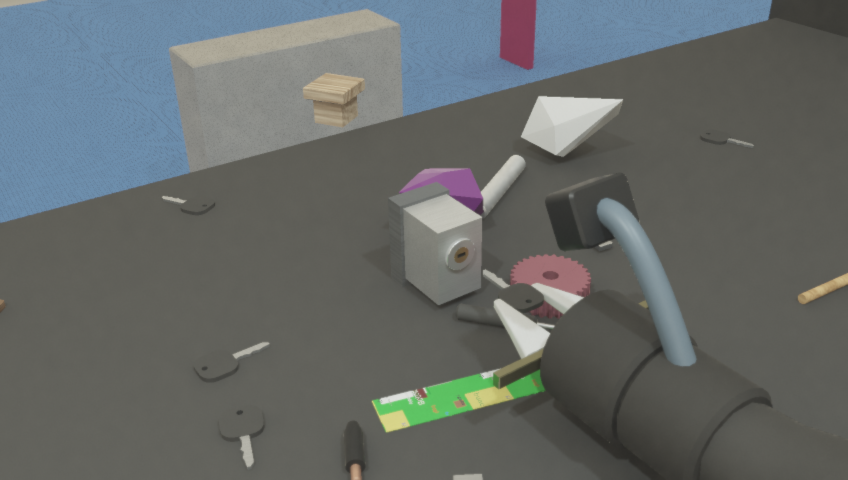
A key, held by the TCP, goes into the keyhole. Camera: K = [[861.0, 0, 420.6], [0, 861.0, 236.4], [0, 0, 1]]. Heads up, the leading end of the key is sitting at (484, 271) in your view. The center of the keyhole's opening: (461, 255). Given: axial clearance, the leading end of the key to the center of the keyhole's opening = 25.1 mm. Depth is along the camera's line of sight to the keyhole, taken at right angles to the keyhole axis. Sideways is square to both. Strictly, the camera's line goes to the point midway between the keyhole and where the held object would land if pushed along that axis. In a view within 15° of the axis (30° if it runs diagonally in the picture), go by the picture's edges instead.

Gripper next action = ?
It's lined up and straight, so guide it straight in.
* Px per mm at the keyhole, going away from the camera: 1.0
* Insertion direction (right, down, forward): [-0.56, -0.41, 0.72]
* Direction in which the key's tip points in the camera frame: [-0.56, -0.41, 0.72]
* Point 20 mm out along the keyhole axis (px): (479, 268)
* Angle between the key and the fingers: 1°
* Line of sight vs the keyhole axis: 47°
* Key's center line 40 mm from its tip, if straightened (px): (524, 300)
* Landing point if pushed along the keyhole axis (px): (461, 254)
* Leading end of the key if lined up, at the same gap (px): (484, 271)
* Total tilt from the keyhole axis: 0°
